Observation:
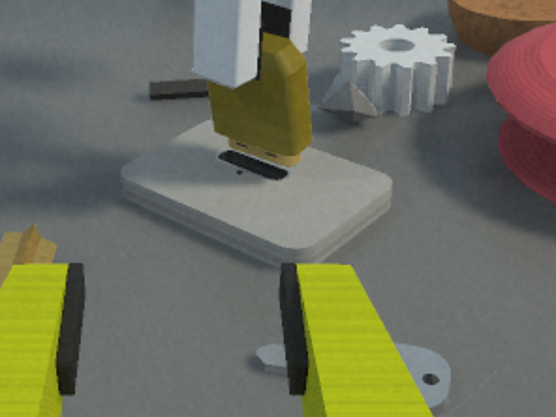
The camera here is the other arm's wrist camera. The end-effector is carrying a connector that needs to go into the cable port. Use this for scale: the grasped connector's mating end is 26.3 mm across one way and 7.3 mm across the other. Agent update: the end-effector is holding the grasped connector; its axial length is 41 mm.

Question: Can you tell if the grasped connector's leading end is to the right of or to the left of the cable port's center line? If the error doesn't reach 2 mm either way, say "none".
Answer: right
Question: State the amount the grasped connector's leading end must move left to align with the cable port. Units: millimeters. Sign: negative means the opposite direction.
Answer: 3.8
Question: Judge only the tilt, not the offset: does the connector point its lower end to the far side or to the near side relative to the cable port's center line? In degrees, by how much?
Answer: far side, 6.5 deg
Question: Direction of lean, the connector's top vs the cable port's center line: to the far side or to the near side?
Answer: near side
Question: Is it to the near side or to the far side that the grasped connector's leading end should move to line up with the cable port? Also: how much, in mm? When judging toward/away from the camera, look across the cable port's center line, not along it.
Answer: far side, 0.6 mm
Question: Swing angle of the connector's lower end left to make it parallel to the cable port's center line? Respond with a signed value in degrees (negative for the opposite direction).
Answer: 5.1
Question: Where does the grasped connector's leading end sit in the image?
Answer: [264, 151]
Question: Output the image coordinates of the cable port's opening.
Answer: [252, 164]
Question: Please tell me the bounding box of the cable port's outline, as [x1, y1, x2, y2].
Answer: [218, 150, 288, 180]
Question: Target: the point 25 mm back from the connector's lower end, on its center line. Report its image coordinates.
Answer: [256, 85]
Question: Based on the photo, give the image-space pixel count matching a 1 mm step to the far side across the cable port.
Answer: 1.5
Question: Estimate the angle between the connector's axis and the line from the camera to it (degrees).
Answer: 55.1 deg
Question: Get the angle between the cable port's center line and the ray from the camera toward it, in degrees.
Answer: 60.8 deg
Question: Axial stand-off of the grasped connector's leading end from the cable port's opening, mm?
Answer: 5.1 mm
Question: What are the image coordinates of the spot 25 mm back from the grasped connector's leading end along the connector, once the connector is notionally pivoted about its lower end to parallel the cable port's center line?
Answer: [263, 80]
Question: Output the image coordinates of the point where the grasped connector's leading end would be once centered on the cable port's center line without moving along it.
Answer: [252, 151]
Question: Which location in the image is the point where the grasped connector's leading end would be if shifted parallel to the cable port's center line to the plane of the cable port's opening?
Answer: [264, 165]
